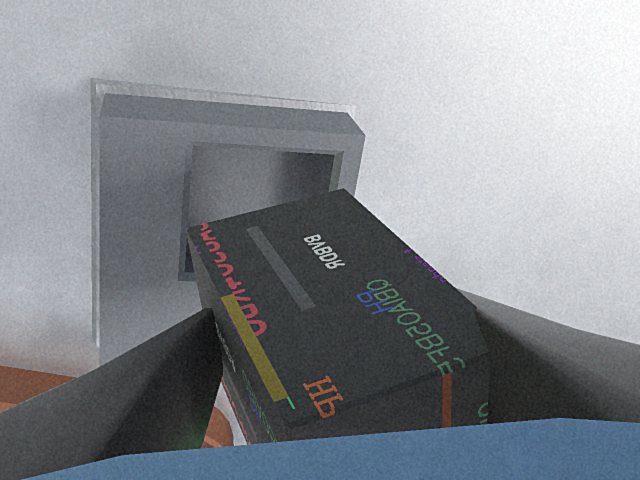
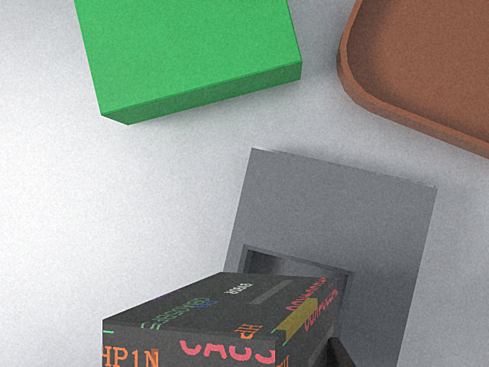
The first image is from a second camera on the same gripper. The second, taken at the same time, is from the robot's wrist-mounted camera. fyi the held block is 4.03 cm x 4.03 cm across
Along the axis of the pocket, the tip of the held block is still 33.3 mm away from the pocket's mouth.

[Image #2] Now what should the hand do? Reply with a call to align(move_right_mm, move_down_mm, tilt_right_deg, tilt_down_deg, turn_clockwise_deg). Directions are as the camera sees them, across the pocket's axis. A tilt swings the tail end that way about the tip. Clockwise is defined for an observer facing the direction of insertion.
align(0.0, 0.2, 10, -1, 13)
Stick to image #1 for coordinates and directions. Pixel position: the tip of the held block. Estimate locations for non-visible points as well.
[276, 276]
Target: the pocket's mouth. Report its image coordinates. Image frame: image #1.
[258, 217]
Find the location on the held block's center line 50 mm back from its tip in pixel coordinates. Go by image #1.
[359, 398]
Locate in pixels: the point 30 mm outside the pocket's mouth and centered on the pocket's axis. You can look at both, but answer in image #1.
[274, 268]
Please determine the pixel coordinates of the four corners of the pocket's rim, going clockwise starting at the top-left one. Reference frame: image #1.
[193, 148], [336, 157], [316, 277], [184, 275]
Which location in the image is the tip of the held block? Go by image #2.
[277, 335]
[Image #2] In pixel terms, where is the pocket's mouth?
[285, 313]
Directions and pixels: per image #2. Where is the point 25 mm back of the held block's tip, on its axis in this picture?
[253, 358]
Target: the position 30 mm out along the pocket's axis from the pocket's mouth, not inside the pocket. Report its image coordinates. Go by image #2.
[278, 333]
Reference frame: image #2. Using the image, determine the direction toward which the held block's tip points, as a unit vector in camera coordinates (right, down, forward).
[0.34, 0.02, 0.94]
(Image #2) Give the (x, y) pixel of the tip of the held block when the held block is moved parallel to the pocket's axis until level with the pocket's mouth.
[285, 312]
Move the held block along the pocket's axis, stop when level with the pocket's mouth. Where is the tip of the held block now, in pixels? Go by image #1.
[259, 218]
